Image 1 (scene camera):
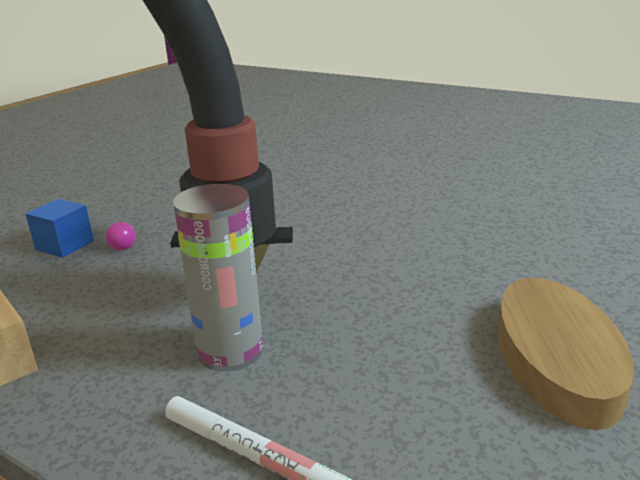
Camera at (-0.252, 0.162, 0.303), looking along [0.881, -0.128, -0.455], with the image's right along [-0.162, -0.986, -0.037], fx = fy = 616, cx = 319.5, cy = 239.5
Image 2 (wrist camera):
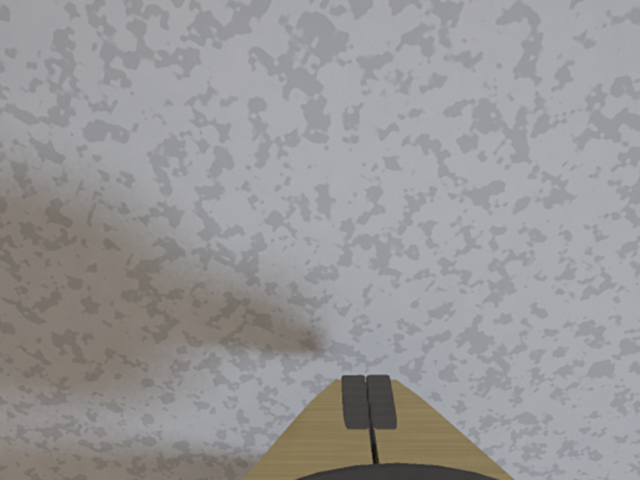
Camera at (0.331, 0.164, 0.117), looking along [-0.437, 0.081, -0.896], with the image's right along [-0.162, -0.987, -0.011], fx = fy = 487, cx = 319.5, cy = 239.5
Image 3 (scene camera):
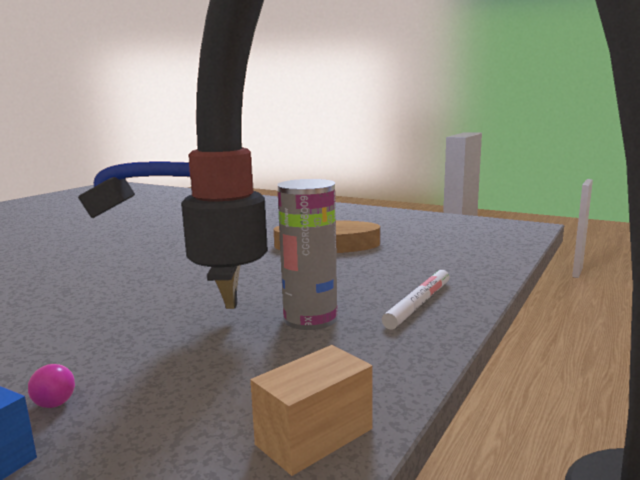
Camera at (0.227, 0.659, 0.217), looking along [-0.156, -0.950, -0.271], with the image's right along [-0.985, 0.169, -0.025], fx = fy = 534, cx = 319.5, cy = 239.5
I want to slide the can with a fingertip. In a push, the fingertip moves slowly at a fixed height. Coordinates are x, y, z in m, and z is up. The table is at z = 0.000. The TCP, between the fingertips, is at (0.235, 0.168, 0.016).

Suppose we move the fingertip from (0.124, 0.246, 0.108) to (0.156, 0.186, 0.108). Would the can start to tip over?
Yes
